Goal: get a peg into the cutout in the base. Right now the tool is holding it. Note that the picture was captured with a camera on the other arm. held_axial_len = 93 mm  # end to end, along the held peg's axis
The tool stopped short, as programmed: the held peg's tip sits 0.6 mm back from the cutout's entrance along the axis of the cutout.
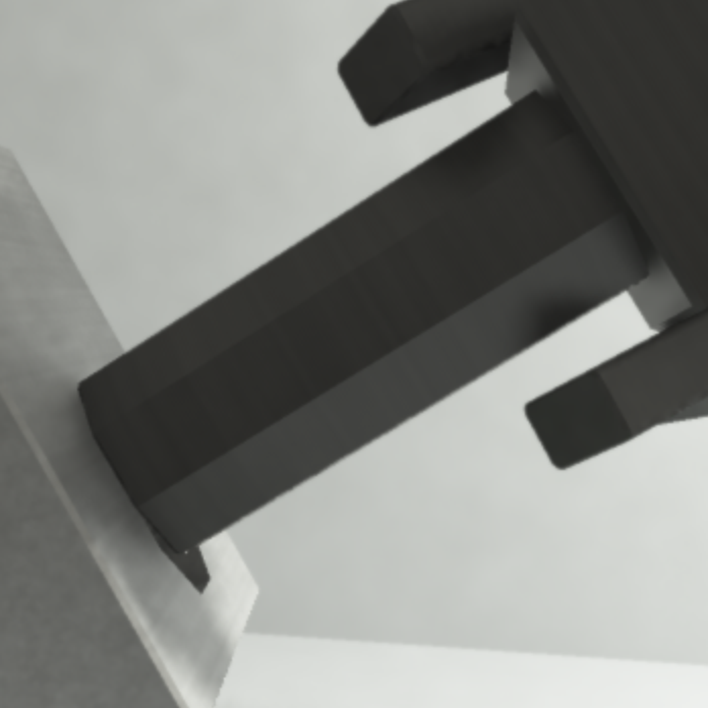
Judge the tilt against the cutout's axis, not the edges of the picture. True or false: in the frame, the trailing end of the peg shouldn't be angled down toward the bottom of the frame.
False

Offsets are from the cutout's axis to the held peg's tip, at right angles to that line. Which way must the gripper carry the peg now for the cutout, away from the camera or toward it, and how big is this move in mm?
Away from the camera, 7.4 mm.

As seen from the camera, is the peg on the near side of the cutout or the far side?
near

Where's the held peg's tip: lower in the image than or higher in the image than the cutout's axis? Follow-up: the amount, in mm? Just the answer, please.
3.9 mm higher
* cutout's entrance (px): [153, 492]
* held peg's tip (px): [133, 469]
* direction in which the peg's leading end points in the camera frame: [-0.83, 0.50, 0.25]
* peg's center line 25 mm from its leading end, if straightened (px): [304, 373]
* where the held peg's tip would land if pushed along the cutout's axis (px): [129, 472]
